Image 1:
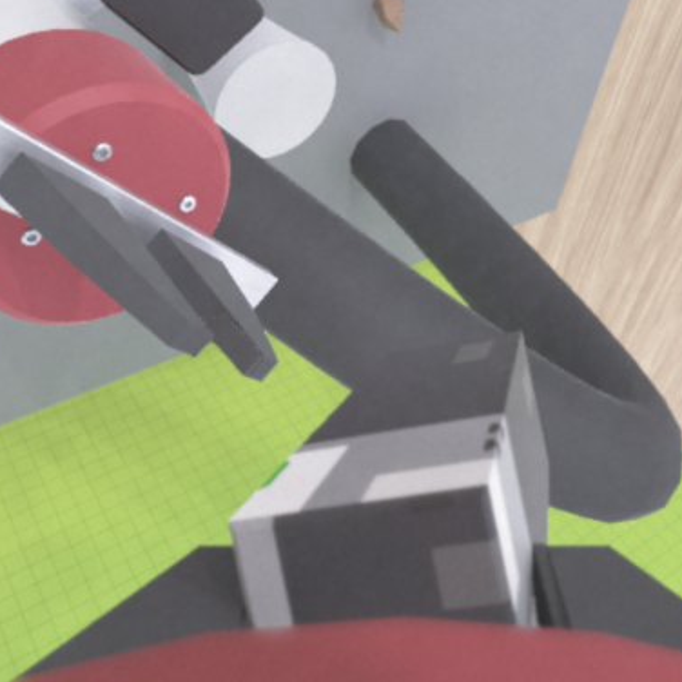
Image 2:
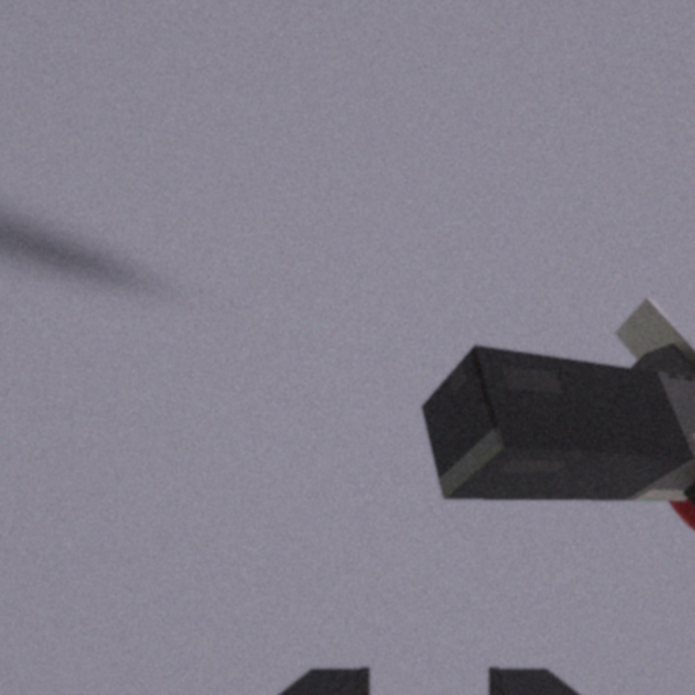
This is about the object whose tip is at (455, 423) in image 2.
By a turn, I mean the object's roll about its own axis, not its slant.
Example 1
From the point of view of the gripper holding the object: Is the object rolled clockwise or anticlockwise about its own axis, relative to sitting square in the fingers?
anticlockwise
